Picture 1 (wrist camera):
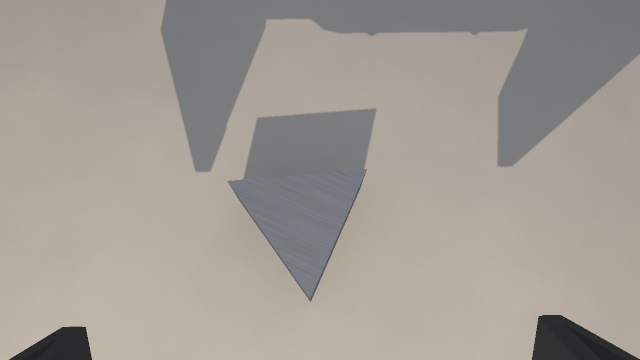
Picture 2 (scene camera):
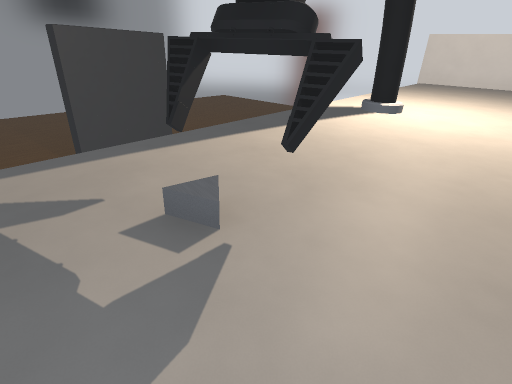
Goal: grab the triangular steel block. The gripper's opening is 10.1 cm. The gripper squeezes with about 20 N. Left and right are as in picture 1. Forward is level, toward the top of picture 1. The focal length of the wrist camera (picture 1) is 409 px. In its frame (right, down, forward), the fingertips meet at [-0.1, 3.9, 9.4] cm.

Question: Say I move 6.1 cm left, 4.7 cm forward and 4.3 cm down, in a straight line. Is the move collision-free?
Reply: No

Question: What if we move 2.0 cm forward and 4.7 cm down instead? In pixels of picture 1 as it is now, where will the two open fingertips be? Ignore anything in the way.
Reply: [170, 285] and [457, 278]
